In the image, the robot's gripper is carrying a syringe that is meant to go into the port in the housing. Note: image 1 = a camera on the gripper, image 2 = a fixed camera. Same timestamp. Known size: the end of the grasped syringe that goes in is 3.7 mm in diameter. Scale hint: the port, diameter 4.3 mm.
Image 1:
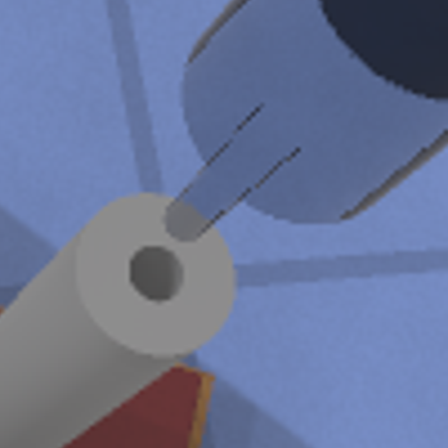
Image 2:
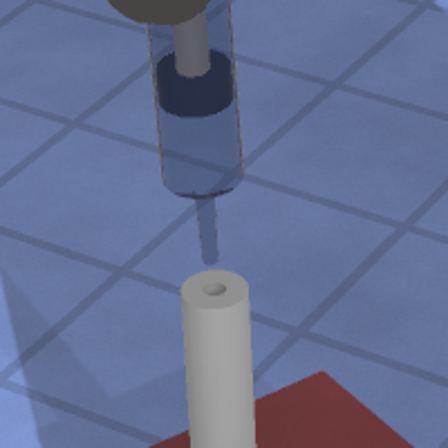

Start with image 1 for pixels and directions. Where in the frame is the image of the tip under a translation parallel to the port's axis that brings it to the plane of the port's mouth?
(147, 255)
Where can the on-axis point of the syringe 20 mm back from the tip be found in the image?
(305, 102)
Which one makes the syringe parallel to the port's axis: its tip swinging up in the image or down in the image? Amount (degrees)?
2° up
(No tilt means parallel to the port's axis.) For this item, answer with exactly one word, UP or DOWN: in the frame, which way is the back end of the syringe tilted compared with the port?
UP
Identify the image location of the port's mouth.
(156, 273)
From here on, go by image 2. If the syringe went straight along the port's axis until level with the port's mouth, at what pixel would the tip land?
(212, 294)
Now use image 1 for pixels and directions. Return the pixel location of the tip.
(184, 221)
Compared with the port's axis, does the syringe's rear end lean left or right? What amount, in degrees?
0°
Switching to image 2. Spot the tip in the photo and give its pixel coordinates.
(210, 260)
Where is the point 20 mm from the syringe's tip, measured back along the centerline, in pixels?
(202, 168)
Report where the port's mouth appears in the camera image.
(214, 289)
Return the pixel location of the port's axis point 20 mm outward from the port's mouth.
(209, 197)
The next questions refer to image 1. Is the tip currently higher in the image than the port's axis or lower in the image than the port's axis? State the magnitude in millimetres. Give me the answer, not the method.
1.3 mm higher
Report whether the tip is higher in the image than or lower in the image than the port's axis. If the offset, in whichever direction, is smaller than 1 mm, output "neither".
higher
